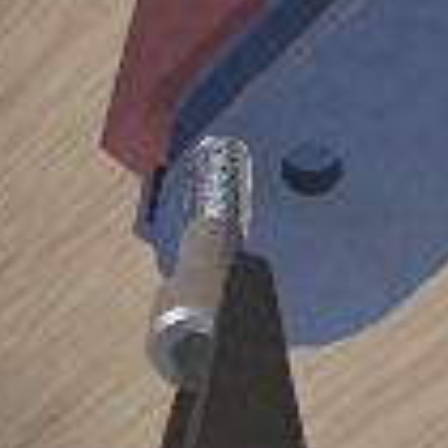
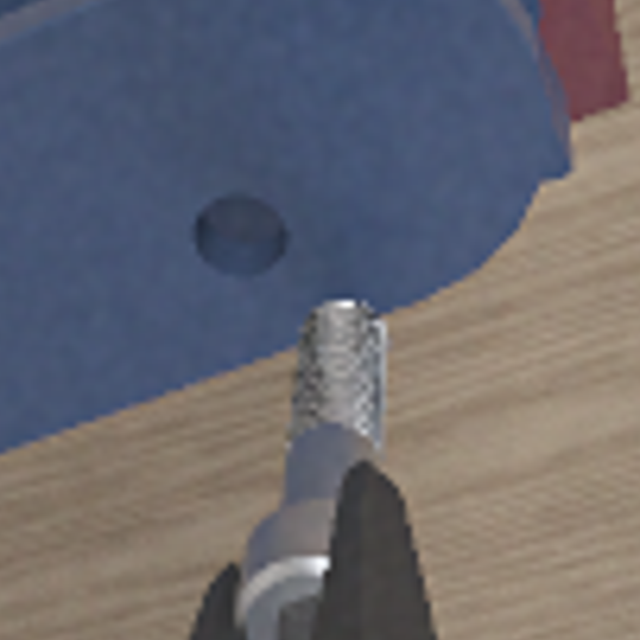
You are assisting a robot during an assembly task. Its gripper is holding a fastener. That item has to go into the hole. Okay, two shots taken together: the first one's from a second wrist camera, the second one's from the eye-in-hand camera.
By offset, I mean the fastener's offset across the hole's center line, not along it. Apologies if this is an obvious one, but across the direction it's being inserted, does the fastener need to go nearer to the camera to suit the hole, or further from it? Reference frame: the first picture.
further
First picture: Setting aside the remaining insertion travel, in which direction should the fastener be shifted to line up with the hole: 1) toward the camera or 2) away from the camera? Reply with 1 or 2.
2
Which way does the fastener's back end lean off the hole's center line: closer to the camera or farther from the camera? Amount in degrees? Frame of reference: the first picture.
0 degrees
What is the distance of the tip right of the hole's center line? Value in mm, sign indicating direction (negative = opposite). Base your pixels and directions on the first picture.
-12
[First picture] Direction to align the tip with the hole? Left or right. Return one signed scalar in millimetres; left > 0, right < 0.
-12
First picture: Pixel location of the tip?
(222, 159)
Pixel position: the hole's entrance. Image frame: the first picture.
(311, 169)
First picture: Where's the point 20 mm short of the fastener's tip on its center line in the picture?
(212, 250)
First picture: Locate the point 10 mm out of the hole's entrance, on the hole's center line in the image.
(311, 212)
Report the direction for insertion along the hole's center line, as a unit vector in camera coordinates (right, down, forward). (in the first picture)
[-0.01, -0.44, 0.90]
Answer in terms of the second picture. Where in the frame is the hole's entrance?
(240, 236)
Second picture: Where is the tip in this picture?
(344, 336)
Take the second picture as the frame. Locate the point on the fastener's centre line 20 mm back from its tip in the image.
(332, 473)
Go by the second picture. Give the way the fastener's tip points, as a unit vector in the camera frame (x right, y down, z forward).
[0.00, -0.44, 0.90]
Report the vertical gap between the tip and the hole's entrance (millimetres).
3
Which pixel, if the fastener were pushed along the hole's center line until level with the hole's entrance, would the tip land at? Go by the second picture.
(346, 316)
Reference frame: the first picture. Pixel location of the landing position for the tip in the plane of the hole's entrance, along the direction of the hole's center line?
(223, 146)
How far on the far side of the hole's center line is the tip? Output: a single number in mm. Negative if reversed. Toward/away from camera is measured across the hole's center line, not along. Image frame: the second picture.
+7
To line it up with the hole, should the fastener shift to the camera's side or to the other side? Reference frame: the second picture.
the camera's side
